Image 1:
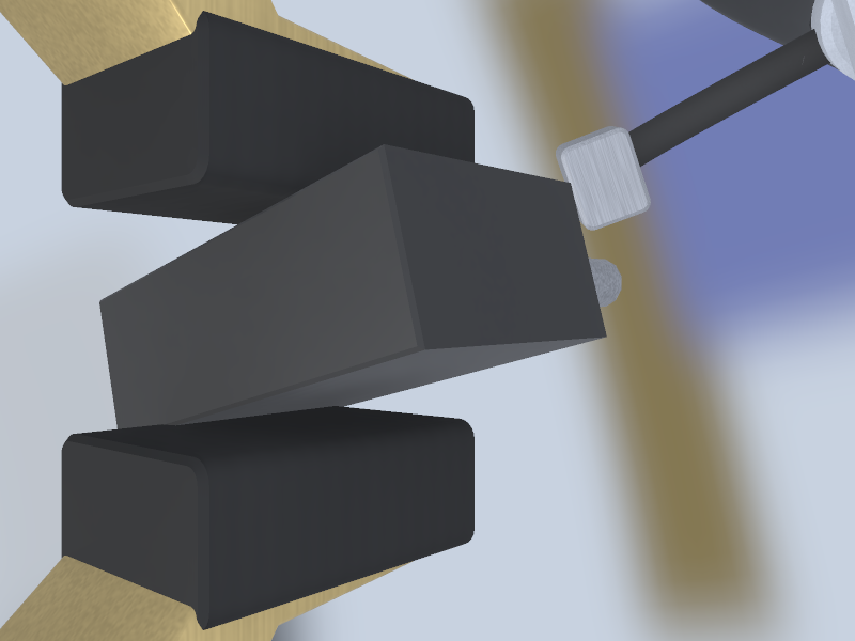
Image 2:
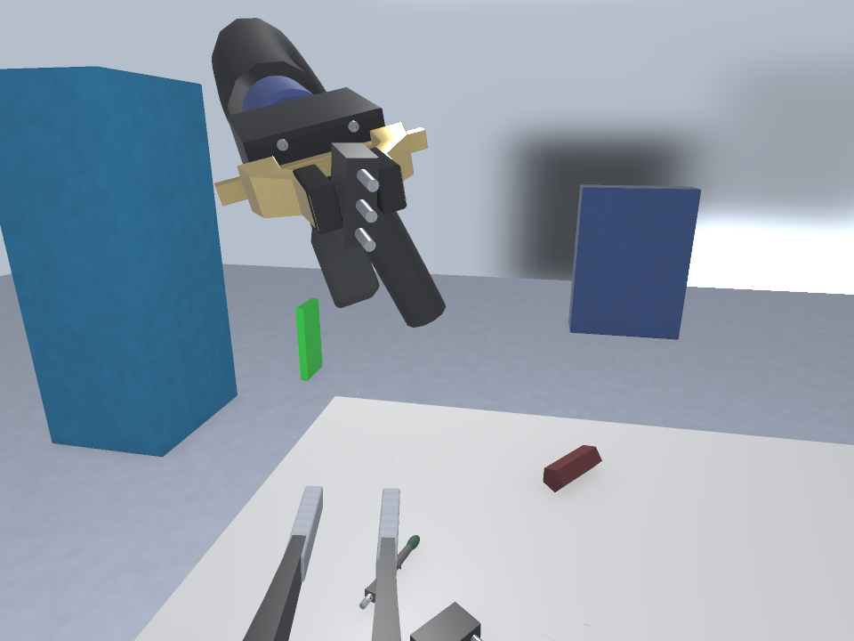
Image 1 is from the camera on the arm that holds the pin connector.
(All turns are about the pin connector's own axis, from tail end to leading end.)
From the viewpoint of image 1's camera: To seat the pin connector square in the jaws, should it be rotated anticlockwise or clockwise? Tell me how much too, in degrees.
Clockwise, 14°
